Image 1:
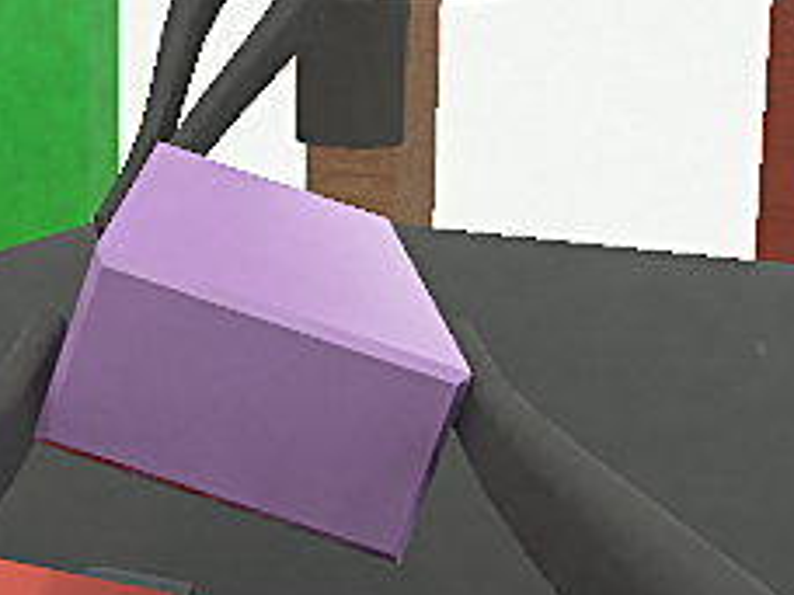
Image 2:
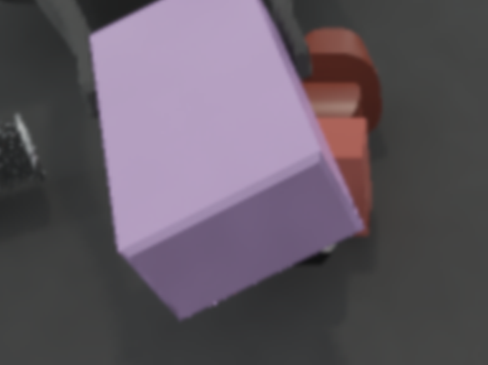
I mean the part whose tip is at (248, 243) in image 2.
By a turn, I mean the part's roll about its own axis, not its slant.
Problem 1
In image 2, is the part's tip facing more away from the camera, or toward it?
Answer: toward

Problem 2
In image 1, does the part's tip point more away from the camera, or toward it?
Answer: away

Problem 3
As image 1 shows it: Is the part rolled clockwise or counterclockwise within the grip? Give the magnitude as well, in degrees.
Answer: clockwise, 18 deg

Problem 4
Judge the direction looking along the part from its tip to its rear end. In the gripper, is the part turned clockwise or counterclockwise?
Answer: counterclockwise

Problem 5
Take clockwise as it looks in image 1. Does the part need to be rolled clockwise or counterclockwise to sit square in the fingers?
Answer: counterclockwise

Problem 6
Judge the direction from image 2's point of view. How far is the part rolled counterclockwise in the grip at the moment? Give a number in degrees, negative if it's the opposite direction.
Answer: 18
